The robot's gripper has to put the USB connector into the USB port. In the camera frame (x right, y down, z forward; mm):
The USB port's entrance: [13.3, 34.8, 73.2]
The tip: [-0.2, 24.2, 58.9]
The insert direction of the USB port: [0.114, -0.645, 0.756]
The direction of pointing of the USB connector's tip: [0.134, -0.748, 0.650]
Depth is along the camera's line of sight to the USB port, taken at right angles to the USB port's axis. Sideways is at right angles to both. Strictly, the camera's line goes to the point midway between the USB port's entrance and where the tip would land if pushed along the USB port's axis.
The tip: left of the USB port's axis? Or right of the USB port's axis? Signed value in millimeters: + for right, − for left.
-12.2
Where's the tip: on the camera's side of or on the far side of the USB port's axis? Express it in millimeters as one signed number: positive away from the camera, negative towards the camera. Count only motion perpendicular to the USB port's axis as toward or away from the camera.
-17.9
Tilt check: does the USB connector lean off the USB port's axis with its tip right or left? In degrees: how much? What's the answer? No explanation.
right, 1.6°
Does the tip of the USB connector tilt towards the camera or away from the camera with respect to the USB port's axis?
towards
